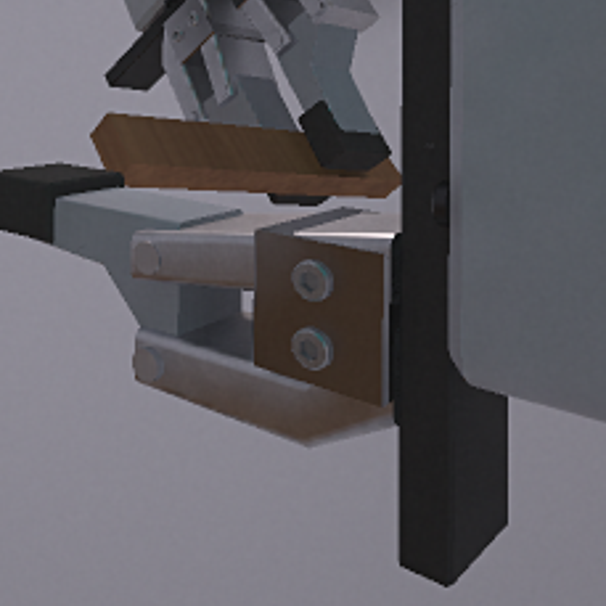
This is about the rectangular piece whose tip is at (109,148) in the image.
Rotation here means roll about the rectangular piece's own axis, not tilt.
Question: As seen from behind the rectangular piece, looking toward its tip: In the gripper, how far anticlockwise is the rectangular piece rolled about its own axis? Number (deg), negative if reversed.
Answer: -7
